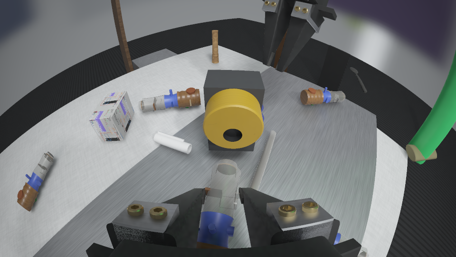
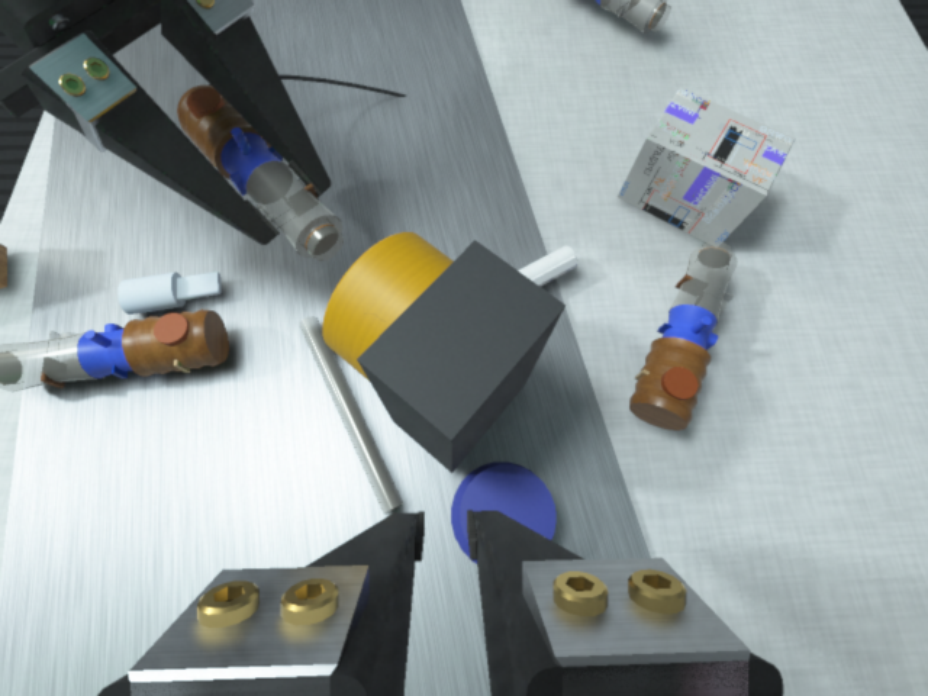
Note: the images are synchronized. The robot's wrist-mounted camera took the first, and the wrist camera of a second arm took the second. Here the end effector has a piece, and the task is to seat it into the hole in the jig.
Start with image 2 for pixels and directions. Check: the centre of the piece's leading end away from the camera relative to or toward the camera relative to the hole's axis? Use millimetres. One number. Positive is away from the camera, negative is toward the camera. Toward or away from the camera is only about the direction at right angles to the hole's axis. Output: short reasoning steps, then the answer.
Image 2: tip at (328, 247), hole at (378, 299)
Image 1: tip at (227, 164), hole at (232, 135)
Let g be the gap along the axis, d the offset away from image 2's camera, and s the offset downward in image 2
s ≈ -3.6 mm
In image 2 it looks 26.6 mm out along the axis: 0.91 g - 0.41 d = 26.6
In image 1 it looks 21.0 mm out along the axis: 0.73 g + 0.65 d + 0.21 s = 21.0
Solving: g = 29.4 mm, d = 0.4 mm
Final answer: 0.4
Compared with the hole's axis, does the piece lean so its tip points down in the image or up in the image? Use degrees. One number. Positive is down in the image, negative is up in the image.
8
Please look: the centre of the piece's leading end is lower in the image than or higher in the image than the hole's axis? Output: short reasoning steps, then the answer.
Tip at (328, 247), hole at (378, 299)
Gap along the axis ≈ 29.4 mm
Pushed straight in, it lands at (385, 291)
Its miss has a component of 9.9 px up in the image
Scale that way ≈ 2.73 px/mm
Offset = 9.9 / 2.73 = 3.6 mm
Final answer: Higher
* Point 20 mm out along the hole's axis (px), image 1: (232, 154)
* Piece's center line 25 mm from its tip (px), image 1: (221, 195)
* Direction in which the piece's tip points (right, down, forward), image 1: [0.16, -0.69, 0.70]
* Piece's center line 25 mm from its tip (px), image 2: (291, 206)
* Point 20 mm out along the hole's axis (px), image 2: (339, 268)
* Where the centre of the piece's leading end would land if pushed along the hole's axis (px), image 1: (228, 134)
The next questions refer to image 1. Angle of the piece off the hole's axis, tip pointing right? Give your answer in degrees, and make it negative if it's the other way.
8
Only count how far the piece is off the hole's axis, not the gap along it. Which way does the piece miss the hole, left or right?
left
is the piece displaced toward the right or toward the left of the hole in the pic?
toward the left
